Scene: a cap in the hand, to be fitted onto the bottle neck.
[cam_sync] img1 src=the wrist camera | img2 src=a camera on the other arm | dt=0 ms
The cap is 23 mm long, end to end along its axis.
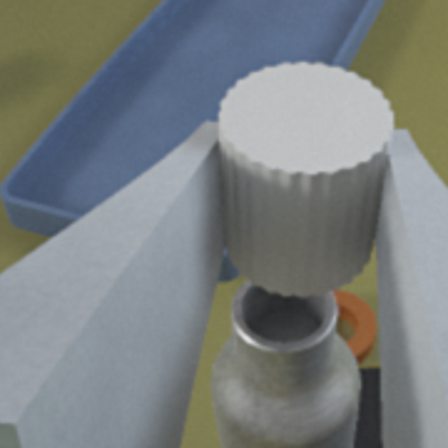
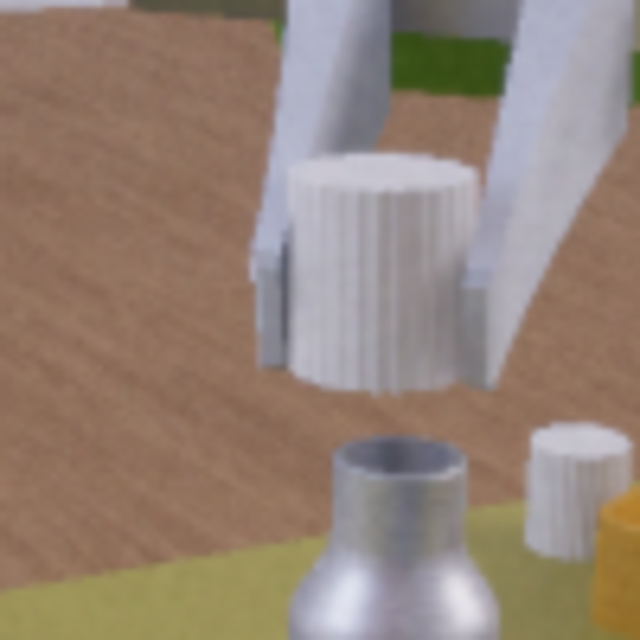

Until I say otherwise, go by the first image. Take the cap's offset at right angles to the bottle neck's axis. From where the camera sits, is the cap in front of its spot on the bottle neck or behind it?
behind
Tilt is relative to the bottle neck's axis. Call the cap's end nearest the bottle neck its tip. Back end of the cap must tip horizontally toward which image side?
Left
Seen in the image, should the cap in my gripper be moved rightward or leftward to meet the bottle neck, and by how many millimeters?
Leftward, 2.3 mm
